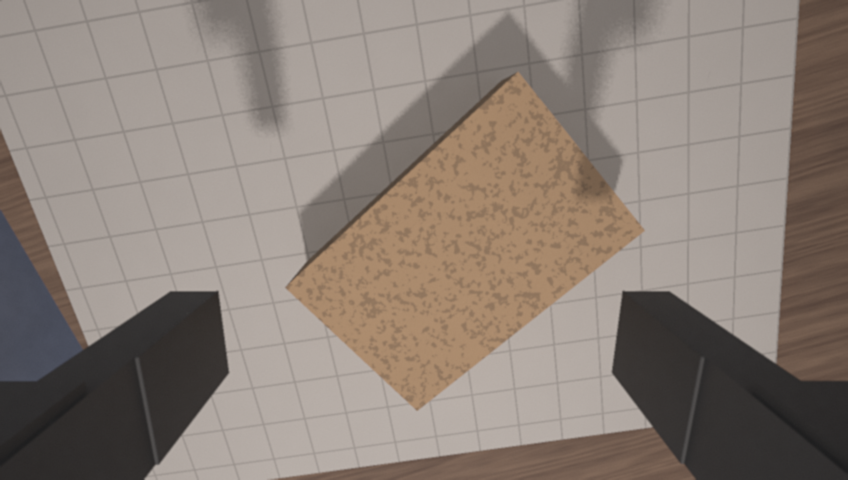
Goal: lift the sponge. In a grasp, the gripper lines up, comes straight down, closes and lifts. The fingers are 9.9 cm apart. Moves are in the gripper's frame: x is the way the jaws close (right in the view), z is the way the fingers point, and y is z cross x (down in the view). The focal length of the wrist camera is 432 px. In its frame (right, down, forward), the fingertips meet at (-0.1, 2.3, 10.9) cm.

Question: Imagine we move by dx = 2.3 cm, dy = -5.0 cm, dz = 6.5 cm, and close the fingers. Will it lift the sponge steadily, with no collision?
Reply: No

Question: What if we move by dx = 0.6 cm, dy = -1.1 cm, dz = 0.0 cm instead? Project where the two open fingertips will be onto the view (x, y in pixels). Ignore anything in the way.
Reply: (245, 292) and (647, 292)

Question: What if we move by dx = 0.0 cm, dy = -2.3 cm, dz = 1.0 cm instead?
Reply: (231, 234) and (610, 234)
